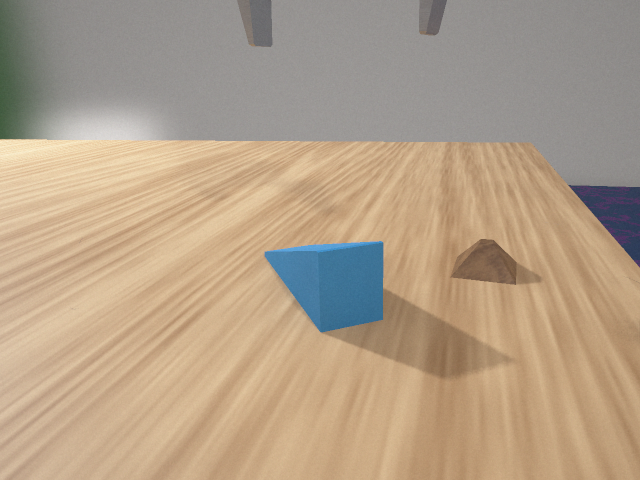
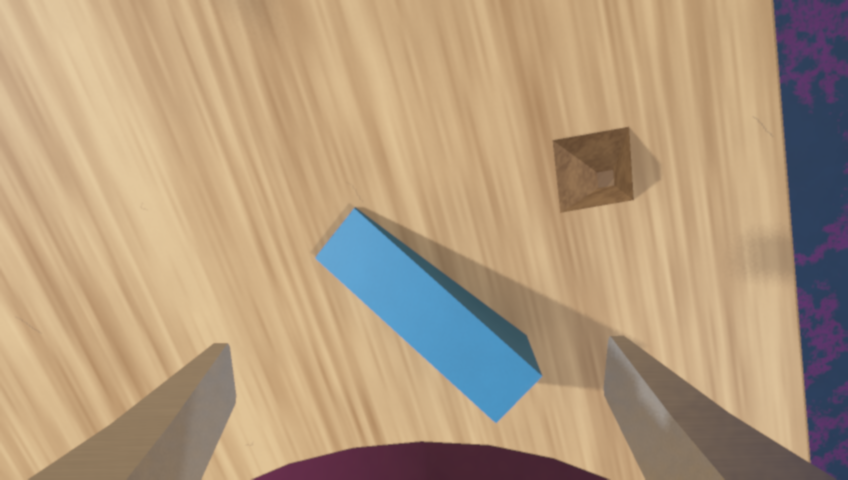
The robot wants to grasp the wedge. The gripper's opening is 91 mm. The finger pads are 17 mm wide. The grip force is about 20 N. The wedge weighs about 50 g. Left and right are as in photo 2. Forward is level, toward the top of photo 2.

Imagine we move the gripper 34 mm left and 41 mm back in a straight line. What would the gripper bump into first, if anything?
Nothing
